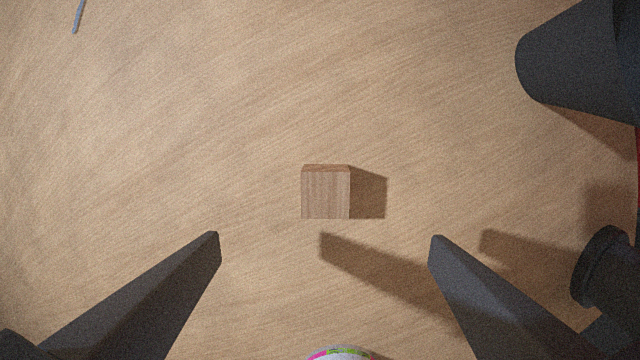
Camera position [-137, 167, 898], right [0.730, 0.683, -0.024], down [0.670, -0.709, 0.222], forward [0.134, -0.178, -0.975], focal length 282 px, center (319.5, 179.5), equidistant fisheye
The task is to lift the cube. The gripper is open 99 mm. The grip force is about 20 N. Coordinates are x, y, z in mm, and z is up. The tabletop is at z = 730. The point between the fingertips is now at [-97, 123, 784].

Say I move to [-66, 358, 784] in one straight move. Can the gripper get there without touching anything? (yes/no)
no

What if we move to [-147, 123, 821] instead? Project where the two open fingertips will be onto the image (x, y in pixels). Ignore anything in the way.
[95, 197] and [369, 208]

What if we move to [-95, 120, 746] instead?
[240, 225] and [406, 228]
